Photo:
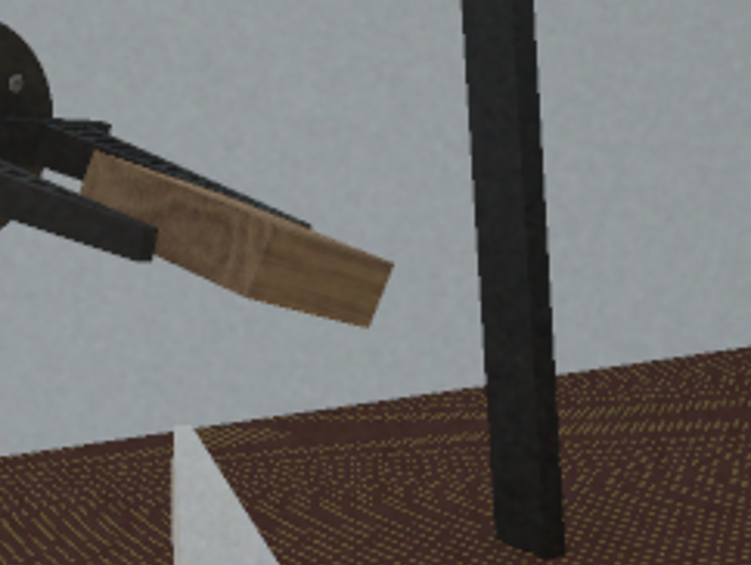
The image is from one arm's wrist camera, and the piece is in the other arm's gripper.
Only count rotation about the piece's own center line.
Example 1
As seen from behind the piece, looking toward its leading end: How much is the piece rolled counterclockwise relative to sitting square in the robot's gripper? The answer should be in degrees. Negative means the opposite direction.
+13

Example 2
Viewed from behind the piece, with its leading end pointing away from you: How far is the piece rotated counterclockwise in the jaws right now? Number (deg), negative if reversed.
+13

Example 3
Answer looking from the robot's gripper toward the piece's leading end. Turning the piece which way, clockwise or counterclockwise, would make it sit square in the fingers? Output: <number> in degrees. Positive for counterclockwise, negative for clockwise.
-13

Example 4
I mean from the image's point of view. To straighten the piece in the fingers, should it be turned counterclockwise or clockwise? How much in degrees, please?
counterclockwise, 13°
